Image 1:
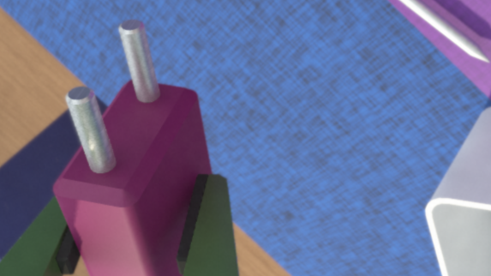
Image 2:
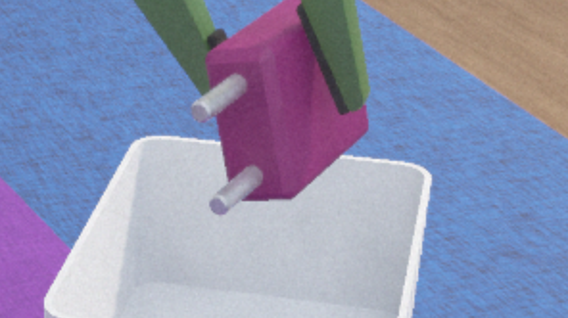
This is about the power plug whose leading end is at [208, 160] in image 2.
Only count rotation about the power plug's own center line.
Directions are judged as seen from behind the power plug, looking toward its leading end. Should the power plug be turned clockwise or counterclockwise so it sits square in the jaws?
clockwise
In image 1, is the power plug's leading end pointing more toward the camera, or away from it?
toward
